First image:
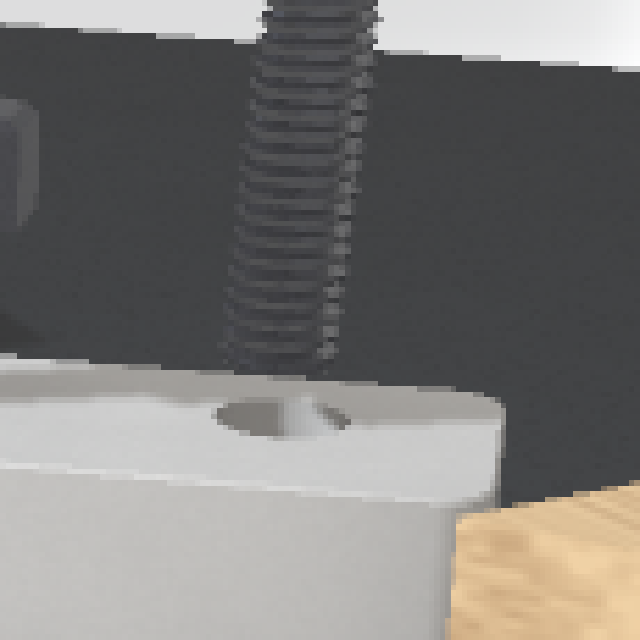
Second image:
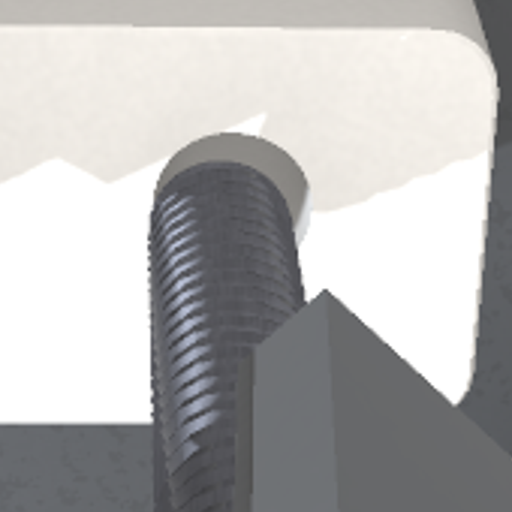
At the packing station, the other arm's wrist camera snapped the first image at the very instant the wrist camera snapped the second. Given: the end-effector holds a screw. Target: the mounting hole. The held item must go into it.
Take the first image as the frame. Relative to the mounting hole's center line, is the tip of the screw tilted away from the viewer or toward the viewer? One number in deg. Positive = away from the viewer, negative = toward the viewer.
+1.0
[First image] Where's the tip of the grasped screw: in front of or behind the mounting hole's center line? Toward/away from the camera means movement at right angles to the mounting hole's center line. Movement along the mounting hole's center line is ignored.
behind
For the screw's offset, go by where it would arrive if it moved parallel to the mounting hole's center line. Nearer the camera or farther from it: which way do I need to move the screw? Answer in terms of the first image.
Nearer the camera.
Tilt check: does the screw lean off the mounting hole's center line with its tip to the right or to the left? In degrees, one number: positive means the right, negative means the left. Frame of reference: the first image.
-3.4
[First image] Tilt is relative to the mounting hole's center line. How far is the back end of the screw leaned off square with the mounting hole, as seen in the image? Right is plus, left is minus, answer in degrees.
3.4°
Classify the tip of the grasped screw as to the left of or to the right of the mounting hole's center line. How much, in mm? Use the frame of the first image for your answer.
0.7 mm left
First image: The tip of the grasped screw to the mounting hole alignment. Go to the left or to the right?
right
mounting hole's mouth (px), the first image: (282, 418)
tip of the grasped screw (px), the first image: (276, 360)
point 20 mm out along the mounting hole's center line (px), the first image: (296, 184)
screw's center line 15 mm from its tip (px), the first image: (298, 186)
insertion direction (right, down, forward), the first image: [-0.01, 0.94, 0.35]
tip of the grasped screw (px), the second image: (219, 223)
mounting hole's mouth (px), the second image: (232, 207)
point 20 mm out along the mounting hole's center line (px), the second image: (229, 351)
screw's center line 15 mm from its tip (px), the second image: (230, 336)
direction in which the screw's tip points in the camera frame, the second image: [-0.09, -0.59, 0.80]
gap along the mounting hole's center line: 4.8 mm
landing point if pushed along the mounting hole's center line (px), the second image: (220, 193)
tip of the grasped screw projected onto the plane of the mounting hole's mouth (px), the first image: (273, 414)
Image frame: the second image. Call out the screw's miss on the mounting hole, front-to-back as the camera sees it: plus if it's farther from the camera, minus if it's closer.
-1.0 mm
